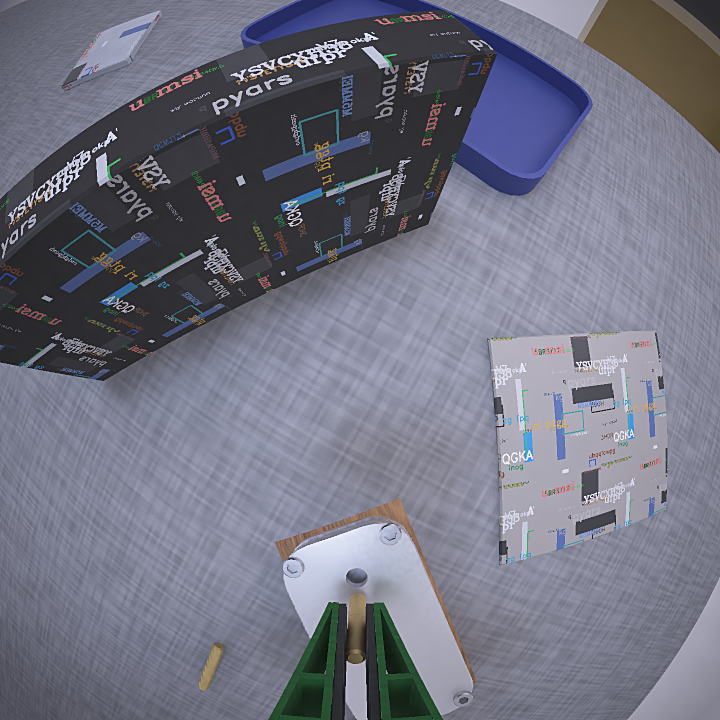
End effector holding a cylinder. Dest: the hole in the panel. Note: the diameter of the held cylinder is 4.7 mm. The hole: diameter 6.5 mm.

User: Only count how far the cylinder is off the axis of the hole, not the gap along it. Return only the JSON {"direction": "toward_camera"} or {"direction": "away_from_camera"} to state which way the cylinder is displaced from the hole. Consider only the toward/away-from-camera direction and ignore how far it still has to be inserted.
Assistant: {"direction": "away_from_camera"}
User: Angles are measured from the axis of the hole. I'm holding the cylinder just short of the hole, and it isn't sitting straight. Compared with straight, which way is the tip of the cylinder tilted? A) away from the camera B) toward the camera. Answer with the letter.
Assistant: B
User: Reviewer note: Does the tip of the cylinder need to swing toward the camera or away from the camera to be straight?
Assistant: The tip needs to swing 6° away from the camera.
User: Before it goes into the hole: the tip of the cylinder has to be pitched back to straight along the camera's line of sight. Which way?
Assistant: Away from the lens
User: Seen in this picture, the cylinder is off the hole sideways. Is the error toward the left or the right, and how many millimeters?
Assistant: Toward the right, 0.8 mm
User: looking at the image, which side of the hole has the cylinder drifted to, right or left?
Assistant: right
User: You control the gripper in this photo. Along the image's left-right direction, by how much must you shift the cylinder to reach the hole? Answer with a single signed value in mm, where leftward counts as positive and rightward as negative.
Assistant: +0.8 mm
